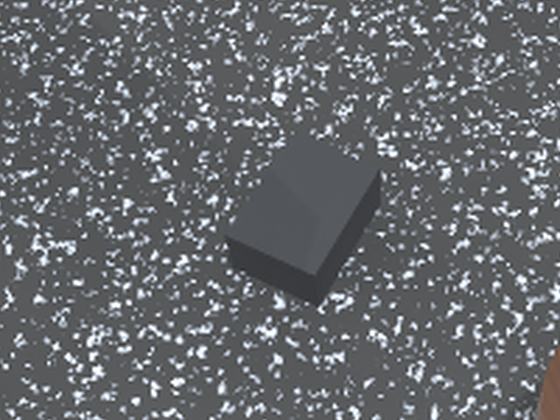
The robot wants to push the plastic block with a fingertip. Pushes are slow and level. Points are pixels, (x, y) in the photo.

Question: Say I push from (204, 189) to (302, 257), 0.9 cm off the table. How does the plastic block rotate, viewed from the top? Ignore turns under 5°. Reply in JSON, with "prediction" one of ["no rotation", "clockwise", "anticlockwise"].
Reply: {"prediction": "anticlockwise"}
